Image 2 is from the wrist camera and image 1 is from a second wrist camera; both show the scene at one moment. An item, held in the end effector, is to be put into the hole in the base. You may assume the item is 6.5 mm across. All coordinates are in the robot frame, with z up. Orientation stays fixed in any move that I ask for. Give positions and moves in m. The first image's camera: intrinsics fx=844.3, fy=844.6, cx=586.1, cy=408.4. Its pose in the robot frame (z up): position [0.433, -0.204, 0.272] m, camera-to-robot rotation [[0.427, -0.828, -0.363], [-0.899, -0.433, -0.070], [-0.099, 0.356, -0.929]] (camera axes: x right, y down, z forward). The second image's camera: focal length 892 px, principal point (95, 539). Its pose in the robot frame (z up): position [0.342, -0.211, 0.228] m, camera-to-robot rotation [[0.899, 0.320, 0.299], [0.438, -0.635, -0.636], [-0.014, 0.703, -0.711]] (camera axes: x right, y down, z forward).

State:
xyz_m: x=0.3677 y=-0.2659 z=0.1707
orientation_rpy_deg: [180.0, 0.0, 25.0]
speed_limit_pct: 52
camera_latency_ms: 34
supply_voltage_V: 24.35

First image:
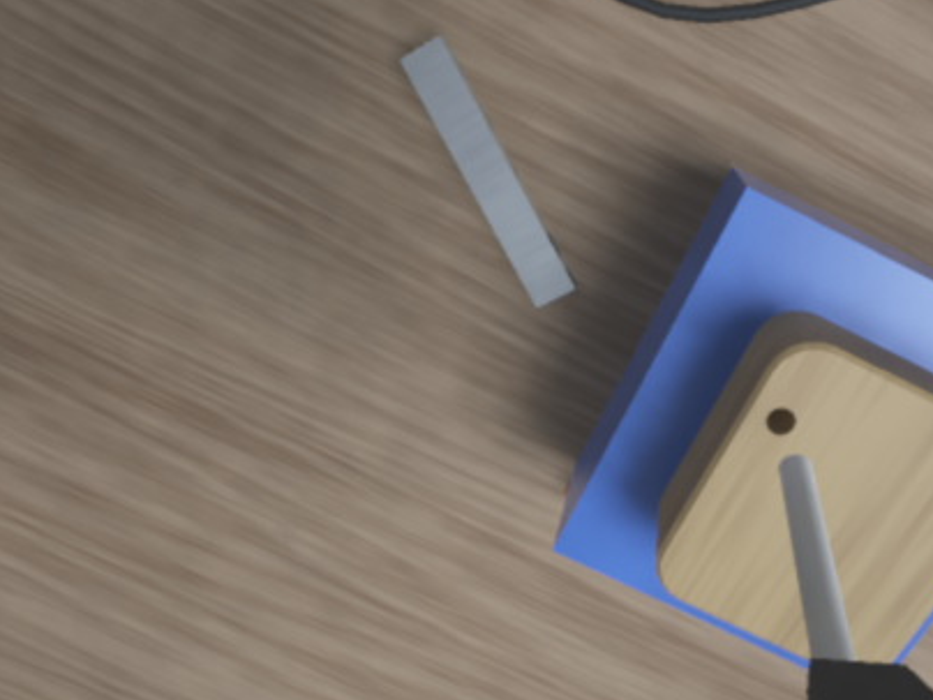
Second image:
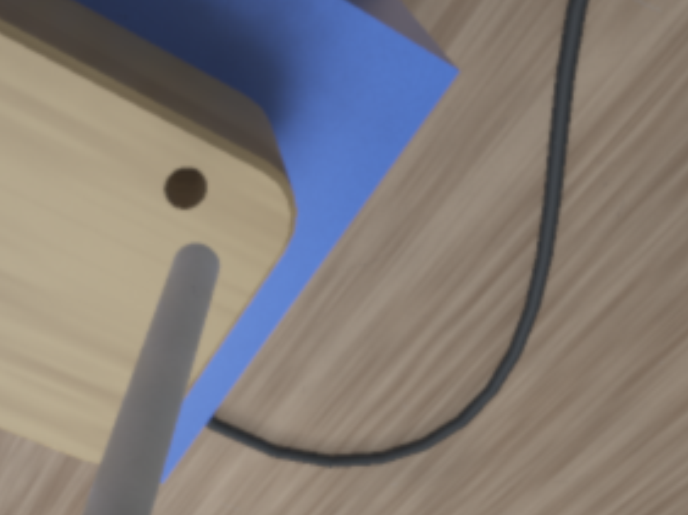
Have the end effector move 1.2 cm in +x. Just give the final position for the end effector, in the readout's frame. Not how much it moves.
x=0.3797 y=-0.2659 z=0.1707
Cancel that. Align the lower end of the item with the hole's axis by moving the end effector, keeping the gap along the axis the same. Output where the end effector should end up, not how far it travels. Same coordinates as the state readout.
x=0.3677 y=-0.2659 z=0.1707
